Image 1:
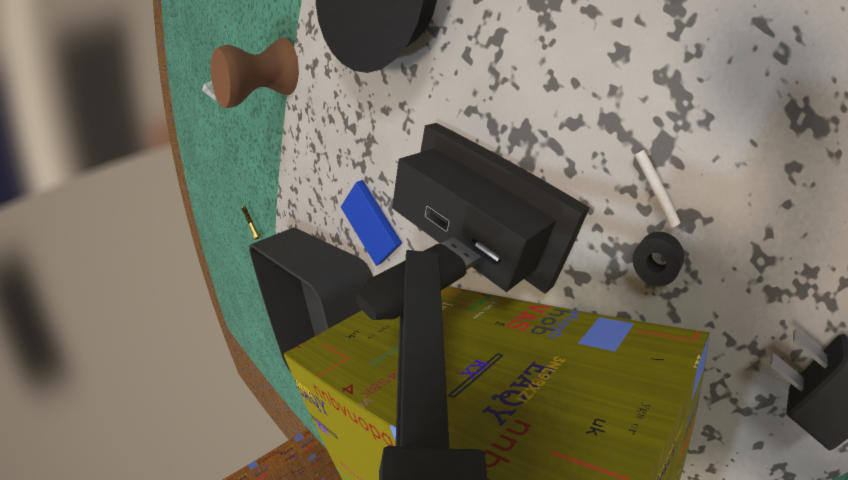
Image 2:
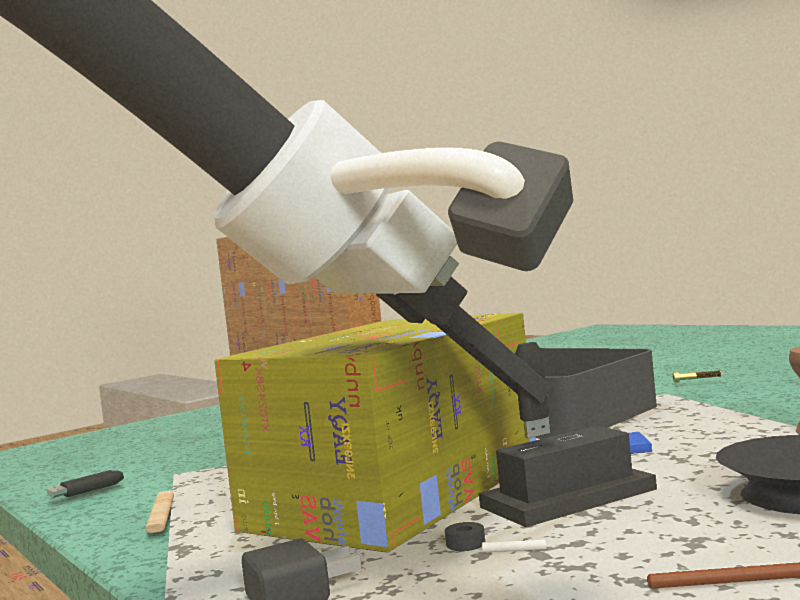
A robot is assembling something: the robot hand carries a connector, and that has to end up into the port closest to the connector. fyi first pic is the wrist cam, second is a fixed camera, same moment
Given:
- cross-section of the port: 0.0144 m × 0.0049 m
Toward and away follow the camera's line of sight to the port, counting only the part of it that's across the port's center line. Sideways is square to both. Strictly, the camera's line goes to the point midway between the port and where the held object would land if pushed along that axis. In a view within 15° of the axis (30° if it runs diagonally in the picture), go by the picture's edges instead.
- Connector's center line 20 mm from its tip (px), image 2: (532, 397)
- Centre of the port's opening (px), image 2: (529, 447)
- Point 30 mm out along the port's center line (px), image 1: (430, 285)
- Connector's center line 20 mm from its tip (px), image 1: (429, 271)
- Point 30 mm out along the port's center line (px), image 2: (523, 390)
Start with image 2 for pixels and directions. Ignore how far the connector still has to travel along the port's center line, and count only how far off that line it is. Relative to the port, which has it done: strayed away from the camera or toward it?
away
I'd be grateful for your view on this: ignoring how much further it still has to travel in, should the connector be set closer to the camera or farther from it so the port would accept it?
closer
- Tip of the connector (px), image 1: (466, 250)
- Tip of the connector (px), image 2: (536, 435)
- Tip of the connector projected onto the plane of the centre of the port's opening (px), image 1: (475, 245)
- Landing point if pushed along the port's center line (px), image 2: (537, 445)
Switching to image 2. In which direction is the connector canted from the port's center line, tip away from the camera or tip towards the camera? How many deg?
0.0 deg
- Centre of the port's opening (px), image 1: (485, 252)
